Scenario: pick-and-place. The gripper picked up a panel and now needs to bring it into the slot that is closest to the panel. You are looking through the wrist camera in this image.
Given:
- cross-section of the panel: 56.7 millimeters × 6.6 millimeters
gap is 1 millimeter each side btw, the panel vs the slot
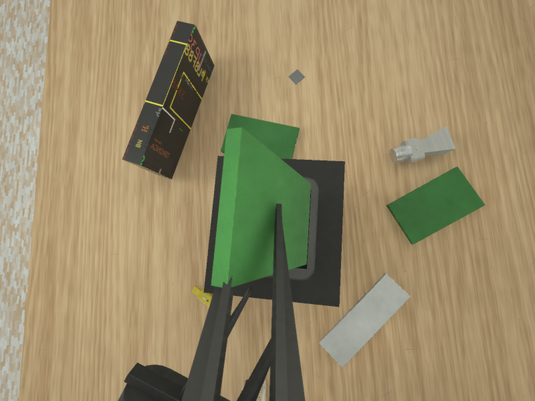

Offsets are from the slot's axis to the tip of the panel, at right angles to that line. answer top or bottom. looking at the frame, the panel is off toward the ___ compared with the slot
top

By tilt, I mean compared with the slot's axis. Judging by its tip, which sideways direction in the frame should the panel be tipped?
Left

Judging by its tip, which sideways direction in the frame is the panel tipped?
Right

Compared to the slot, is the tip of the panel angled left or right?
Right.
